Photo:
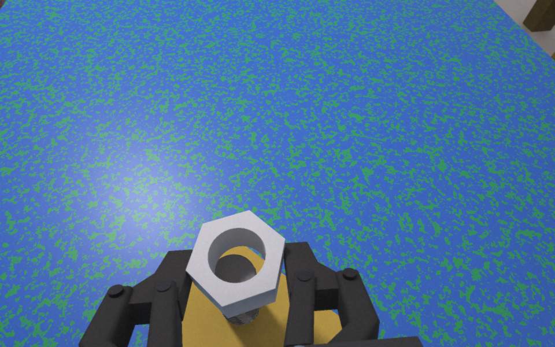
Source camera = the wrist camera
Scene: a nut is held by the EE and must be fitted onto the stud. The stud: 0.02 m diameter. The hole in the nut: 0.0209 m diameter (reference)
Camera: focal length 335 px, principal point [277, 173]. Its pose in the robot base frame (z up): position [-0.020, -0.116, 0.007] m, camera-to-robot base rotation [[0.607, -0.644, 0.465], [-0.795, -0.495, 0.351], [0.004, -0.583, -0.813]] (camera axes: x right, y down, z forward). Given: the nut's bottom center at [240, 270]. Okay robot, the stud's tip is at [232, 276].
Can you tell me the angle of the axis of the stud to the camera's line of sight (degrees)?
20 deg
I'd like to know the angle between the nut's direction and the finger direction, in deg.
59 deg
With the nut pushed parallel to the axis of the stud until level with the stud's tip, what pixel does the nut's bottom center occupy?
[240, 270]
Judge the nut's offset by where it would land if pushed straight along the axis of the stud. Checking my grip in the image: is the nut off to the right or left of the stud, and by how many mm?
Right, 4 mm
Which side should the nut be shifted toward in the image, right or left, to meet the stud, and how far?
Left, 4 mm
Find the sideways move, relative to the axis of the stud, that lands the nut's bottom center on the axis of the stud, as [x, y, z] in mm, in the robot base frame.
[-4.0, 1.2, 0.0]
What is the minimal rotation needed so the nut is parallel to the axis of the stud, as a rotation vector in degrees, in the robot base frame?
[0, 0, 0]
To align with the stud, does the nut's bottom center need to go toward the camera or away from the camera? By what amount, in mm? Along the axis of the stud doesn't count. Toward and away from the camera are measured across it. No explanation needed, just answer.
toward, 1 mm
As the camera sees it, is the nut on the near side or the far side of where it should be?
the far side
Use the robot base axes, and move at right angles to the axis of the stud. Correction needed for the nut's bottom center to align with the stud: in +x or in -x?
-x
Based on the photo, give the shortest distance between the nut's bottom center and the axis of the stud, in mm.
4 mm
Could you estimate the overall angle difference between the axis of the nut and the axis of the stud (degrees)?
0 deg
